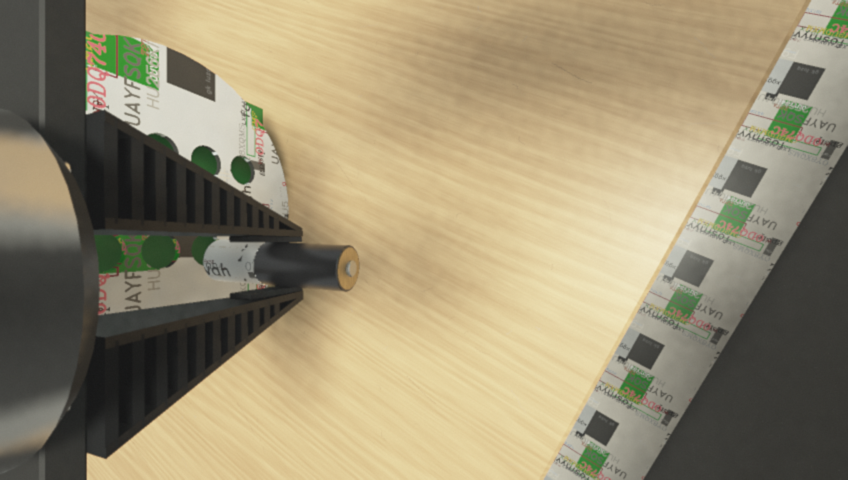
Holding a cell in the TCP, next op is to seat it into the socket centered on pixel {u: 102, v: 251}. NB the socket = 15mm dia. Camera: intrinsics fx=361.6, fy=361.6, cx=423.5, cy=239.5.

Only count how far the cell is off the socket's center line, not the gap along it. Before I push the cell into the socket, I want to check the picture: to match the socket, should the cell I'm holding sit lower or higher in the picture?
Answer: higher
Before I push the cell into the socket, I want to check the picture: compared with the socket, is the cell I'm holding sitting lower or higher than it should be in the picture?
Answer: lower
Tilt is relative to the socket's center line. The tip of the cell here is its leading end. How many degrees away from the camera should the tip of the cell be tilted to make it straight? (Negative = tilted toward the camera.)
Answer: 4°
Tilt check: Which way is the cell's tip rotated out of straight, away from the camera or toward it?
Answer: The tip is rotated 4° toward the camera.
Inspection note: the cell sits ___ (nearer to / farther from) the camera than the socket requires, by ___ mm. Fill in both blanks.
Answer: Farther from, 14.0 mm
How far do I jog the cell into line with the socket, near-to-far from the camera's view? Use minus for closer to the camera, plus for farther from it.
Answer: -14.0 mm
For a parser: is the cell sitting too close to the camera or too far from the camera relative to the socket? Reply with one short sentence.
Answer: It is too far from the camera.
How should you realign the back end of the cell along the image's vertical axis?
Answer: Tilt it up
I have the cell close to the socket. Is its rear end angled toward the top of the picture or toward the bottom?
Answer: Bottom
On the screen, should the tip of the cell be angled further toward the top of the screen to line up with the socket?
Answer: No
